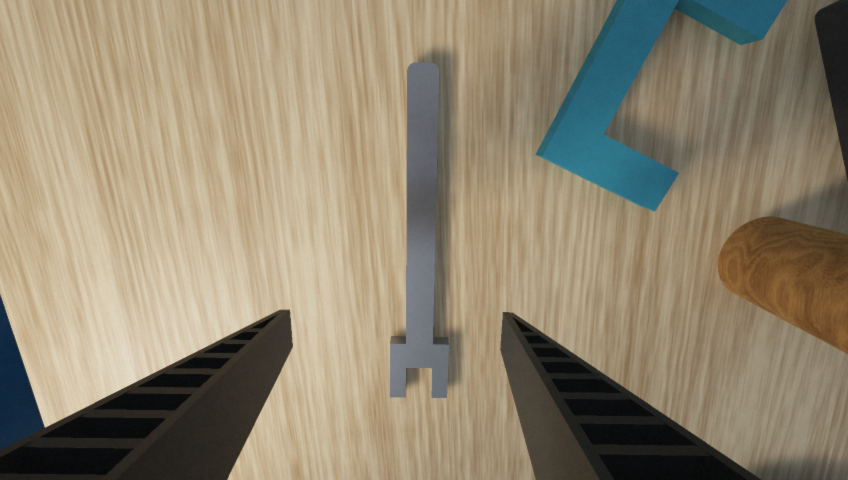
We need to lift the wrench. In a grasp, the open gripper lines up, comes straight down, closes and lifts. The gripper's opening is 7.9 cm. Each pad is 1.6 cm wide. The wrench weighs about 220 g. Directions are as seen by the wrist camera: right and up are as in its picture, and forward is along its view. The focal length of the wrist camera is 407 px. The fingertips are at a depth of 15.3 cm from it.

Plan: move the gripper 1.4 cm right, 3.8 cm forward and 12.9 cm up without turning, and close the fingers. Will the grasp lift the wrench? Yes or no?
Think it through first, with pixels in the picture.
Open fingertips: (348, 36) and (516, 38)
Their height above the table: 0.5 cm
Way in: clear.
Between the pads: nothing. They close 0.4 cm to the side of it.
Answer: No

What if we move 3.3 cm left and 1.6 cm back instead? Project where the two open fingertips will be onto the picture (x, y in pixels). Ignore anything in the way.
(177, 338) and (412, 341)

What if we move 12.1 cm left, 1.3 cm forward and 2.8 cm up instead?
(5, 252) and (199, 255)
